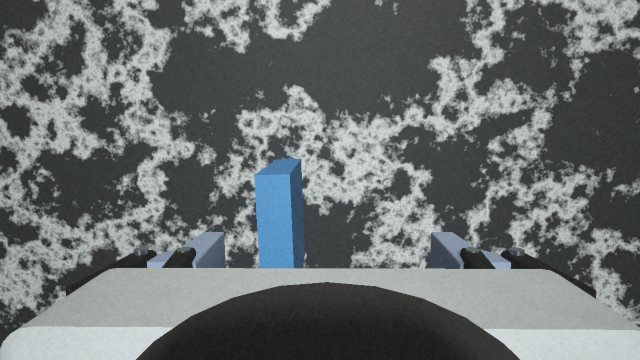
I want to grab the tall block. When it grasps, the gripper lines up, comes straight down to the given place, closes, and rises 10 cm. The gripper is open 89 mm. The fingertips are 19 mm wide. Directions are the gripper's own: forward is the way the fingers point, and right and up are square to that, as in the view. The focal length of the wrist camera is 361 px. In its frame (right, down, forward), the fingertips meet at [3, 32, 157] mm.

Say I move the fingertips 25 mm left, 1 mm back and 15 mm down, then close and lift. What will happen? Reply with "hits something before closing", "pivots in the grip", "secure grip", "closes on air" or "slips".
closes on air

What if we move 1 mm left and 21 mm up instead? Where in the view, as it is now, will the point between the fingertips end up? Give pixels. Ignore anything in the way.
[323, 204]

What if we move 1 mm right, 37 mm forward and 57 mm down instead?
[329, 326]

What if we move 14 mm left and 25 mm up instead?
[293, 196]

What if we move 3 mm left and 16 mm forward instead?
[321, 240]
